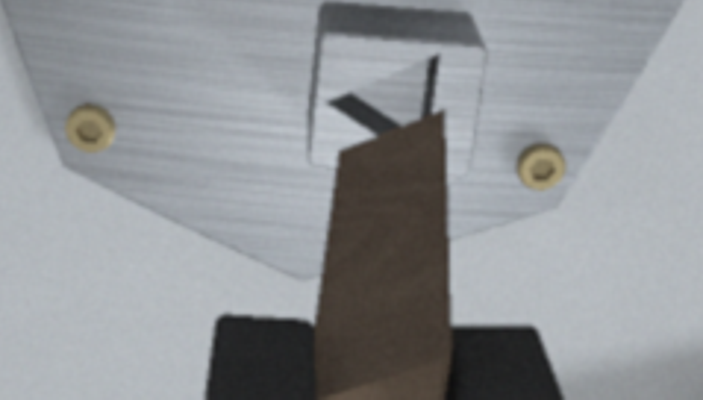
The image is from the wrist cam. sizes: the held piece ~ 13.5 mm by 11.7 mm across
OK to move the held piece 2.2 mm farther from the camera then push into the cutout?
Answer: No. That move goes the wrong way. Swing the held piece's tail end 6° right and 4° closer to the camera, pivoting on its tip. Move the held piece 2.2 mm closer to the camera. Then push it straight in.
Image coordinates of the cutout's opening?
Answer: (396, 108)
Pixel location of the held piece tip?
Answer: (405, 154)
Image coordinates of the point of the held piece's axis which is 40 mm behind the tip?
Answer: (397, 368)
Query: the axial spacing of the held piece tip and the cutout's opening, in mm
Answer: 9.3 mm
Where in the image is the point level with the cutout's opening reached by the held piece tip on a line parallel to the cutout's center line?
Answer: (399, 124)
